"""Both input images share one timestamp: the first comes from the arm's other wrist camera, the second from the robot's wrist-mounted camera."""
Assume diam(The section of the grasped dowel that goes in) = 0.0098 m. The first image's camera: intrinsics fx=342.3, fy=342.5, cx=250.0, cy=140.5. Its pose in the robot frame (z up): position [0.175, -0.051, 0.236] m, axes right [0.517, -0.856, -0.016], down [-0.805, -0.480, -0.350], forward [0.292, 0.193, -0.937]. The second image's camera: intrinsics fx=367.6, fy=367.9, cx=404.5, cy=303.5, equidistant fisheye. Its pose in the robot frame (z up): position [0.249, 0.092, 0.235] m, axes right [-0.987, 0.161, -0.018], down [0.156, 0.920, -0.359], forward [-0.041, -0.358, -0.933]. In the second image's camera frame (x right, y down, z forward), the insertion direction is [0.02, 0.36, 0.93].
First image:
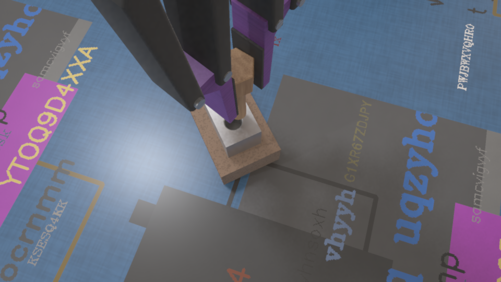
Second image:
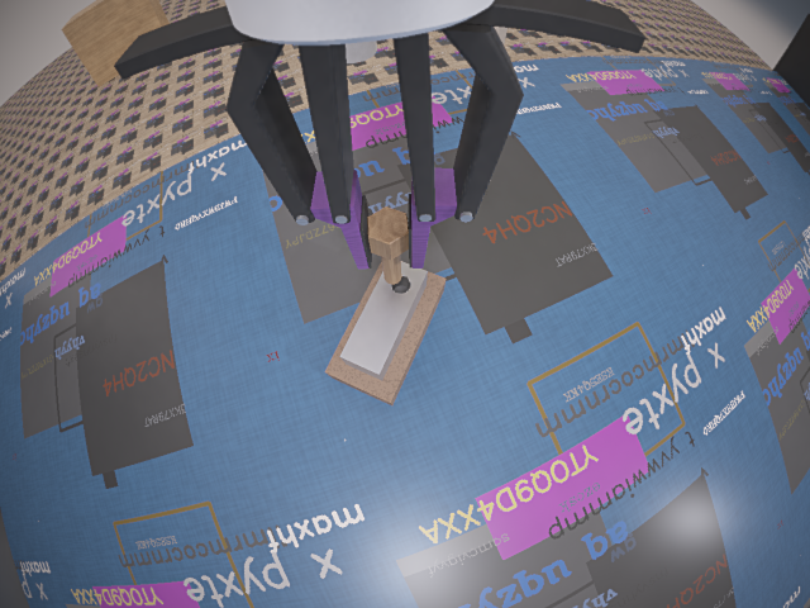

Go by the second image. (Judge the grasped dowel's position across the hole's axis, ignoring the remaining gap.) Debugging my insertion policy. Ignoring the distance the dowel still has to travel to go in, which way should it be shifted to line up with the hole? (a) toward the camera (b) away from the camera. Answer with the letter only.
a
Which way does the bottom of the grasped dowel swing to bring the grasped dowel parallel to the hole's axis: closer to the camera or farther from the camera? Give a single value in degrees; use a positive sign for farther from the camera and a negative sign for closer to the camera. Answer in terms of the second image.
1
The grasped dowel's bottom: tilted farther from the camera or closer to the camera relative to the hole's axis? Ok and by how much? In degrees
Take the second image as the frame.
1° closer
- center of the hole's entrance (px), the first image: (233, 121)
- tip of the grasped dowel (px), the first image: (238, 112)
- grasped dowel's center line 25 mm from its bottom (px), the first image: (236, 92)
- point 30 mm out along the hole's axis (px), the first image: (229, 98)
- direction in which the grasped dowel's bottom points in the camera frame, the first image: [0.00, 0.34, 0.94]
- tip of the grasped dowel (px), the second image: (392, 276)
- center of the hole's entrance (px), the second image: (400, 284)
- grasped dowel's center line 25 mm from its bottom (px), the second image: (390, 254)
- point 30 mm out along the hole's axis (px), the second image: (398, 259)
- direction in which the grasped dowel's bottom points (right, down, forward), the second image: [0.02, 0.38, 0.93]
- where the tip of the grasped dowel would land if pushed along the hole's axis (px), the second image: (393, 282)
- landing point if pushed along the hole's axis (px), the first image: (238, 117)
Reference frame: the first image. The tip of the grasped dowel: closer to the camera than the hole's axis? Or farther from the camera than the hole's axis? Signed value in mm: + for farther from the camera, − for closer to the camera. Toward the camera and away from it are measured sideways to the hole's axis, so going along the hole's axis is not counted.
1.9
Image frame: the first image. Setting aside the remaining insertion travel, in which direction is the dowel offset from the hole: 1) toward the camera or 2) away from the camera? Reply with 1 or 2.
2
